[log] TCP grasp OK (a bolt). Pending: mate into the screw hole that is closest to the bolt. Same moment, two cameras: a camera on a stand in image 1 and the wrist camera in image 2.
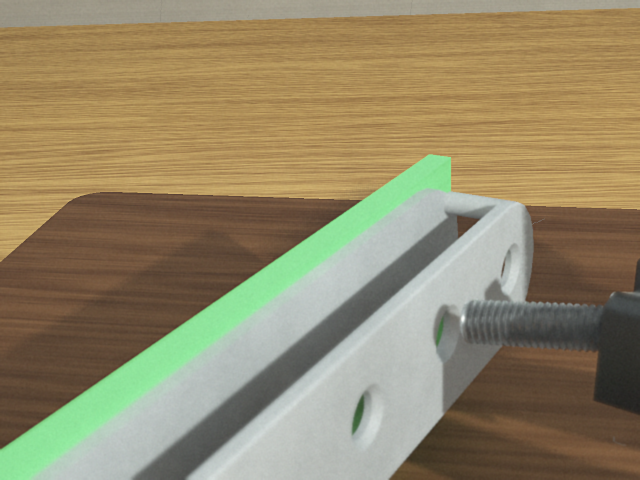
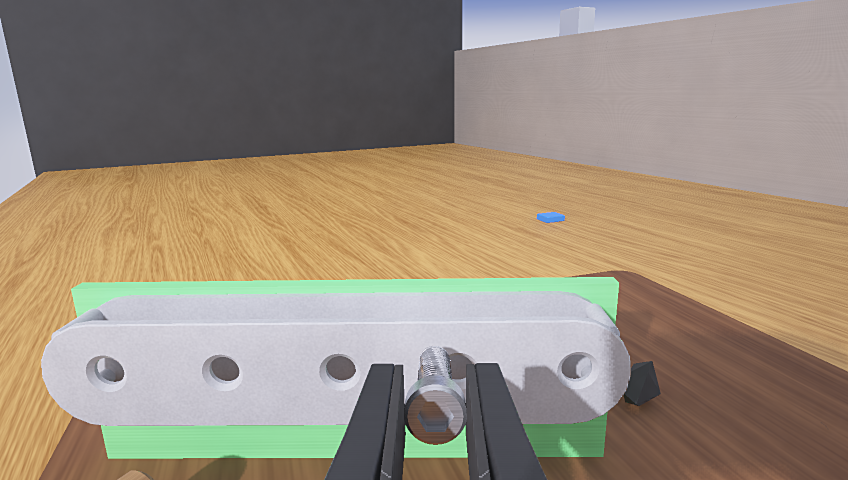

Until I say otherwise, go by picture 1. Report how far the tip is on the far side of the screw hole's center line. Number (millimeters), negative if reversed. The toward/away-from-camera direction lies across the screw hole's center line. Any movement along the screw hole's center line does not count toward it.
-9.0
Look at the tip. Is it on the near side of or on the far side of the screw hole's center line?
near side
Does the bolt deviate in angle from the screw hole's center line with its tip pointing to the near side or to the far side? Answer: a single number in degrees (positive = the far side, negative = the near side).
4
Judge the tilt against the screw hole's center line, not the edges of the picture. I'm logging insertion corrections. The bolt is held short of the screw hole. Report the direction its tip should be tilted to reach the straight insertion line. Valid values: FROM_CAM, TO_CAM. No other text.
TO_CAM
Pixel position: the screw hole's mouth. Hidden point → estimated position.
(448, 334)
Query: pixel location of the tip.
(468, 321)
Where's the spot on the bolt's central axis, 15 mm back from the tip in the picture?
(550, 325)
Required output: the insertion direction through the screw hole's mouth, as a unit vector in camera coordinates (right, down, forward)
[-0.86, -0.16, 0.48]
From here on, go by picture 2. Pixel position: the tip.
(434, 360)
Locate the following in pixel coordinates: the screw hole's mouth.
(458, 371)
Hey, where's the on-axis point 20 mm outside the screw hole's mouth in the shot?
(462, 416)
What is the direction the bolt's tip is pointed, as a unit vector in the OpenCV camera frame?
[0.02, -0.12, 0.99]
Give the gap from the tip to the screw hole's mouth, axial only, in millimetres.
6.7
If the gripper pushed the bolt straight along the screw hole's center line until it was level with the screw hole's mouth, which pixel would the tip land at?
(434, 347)
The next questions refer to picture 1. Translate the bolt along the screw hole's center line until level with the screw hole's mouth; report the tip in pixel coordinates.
(434, 313)
